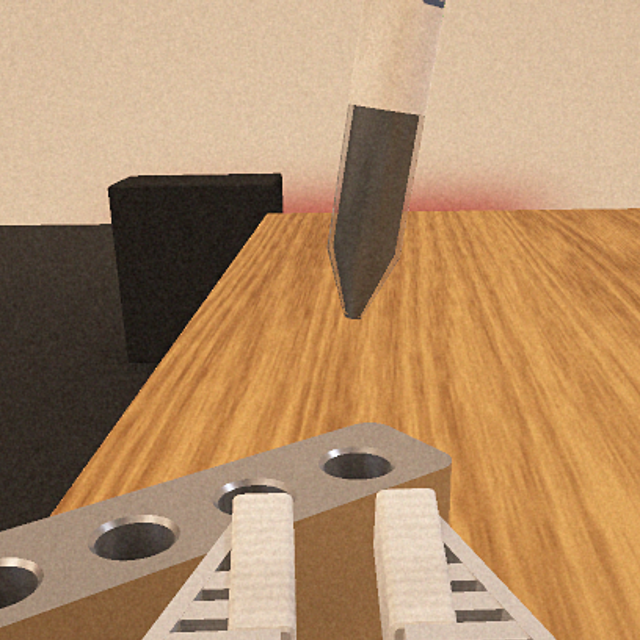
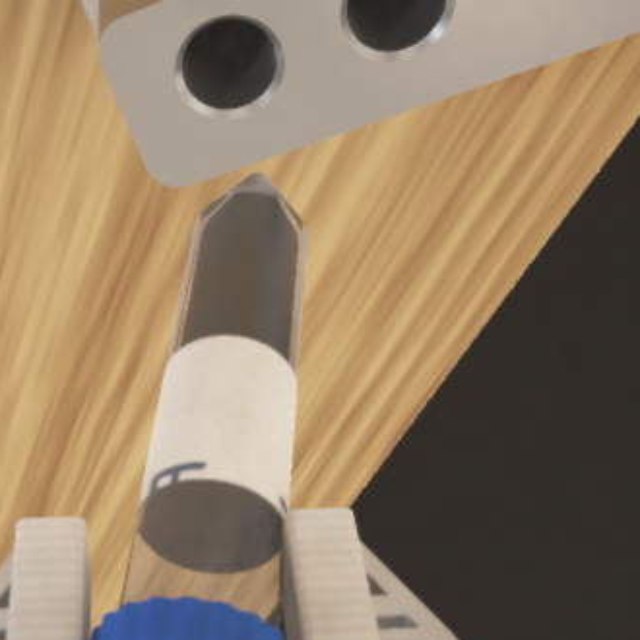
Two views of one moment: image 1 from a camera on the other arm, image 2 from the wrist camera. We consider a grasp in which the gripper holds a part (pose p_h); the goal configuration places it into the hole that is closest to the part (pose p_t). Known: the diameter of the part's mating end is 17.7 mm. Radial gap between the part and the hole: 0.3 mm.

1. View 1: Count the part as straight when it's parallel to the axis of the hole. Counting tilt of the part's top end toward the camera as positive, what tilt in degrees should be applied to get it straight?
2°

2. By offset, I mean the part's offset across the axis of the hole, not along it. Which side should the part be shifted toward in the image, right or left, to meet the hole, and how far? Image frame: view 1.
Right, 1.0 mm

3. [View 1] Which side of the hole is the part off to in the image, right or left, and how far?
Left, 1.0 mm

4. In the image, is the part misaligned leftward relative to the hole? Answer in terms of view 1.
Yes

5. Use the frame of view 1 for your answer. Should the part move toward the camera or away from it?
away

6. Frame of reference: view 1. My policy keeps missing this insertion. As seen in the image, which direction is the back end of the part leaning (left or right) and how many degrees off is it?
Right, 10 degrees

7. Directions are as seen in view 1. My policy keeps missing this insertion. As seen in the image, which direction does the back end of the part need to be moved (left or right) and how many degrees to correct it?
Left, 10 degrees

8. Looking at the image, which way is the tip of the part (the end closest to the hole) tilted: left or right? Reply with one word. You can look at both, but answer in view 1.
left
